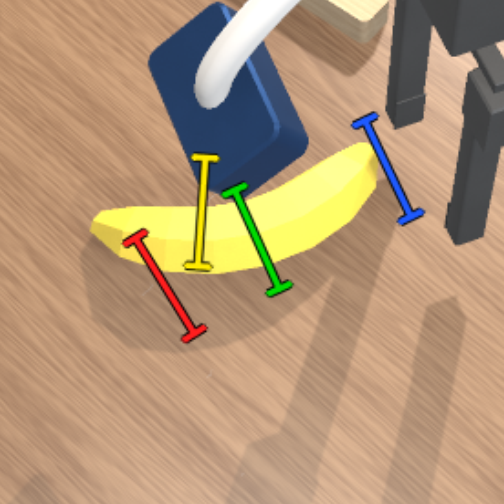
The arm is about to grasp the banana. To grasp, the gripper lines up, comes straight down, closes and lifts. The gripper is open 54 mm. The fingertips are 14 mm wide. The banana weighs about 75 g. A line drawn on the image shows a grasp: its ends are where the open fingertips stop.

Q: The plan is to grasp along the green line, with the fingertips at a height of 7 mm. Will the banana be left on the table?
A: No
